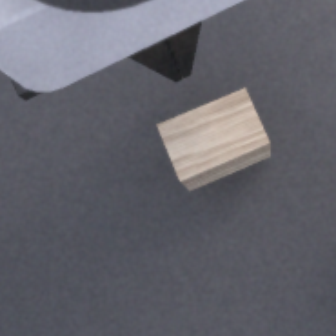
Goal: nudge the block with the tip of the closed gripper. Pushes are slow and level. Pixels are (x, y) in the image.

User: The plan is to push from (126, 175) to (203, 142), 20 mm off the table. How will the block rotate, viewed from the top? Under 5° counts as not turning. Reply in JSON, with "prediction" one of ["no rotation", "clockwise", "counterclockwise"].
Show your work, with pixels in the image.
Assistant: In the image, it goes mostly right.
The center of mass is at (216, 141). Projected to the push's height, it's at (215, 137).
The push's line passes through the center of mass.
Pushing right, through the center of mass, slides it with almost no turn.
Answer: {"prediction": "no rotation"}
